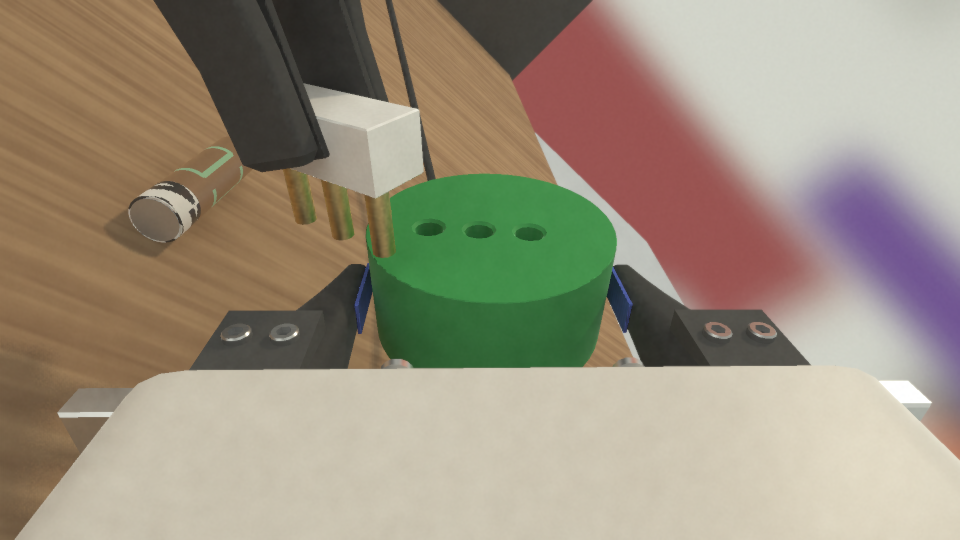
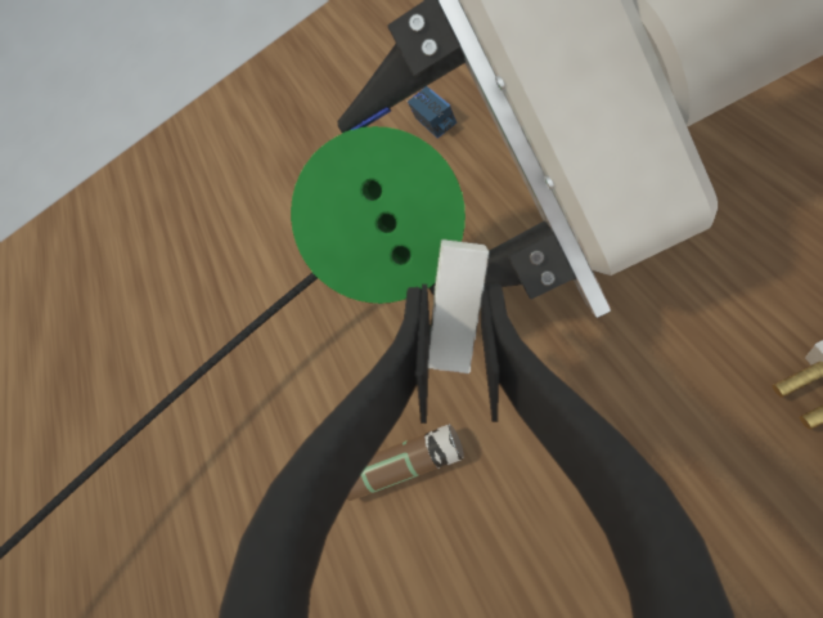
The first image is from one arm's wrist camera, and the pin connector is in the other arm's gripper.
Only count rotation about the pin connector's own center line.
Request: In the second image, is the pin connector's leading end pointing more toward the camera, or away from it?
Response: away

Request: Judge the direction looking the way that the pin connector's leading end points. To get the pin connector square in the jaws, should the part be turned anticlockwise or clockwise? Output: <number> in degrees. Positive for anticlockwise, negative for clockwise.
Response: 10

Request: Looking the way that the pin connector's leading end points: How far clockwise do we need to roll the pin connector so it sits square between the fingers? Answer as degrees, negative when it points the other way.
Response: -10

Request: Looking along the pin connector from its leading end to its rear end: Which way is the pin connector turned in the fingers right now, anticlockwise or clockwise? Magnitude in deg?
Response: 10 deg anticlockwise
